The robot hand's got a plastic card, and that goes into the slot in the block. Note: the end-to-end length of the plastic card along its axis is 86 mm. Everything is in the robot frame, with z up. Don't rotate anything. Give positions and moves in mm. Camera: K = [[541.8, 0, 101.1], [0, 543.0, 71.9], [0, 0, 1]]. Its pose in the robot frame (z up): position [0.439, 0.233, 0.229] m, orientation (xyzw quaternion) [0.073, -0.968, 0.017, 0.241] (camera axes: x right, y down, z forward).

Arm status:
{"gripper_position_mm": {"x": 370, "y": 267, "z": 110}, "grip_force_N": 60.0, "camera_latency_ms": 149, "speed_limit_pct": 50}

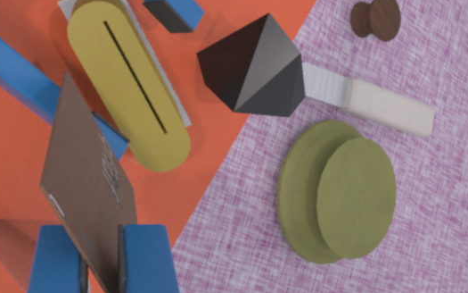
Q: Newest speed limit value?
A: 50%

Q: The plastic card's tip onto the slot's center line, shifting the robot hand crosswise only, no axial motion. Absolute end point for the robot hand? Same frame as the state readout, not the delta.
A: {"x": 361, "y": 253, "z": 120}
